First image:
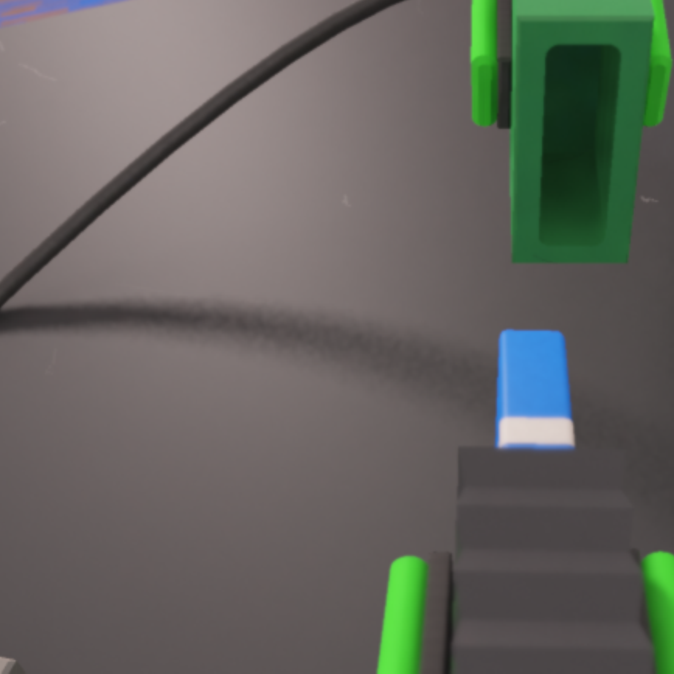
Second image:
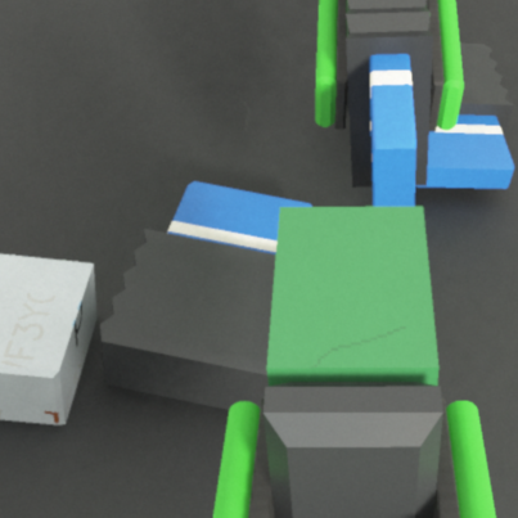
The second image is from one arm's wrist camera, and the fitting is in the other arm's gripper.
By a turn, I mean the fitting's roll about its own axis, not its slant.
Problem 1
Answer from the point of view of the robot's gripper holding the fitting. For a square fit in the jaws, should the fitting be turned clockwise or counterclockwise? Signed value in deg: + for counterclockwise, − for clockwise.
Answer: 4

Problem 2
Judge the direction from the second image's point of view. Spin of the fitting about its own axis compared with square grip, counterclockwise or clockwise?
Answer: Counterclockwise

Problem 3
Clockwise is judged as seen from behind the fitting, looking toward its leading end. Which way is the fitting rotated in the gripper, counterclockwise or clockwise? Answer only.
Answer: Clockwise

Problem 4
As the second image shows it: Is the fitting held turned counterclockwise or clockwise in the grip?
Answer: Counterclockwise

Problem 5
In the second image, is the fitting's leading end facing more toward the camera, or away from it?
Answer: Toward

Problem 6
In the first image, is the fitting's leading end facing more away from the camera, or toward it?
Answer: Away
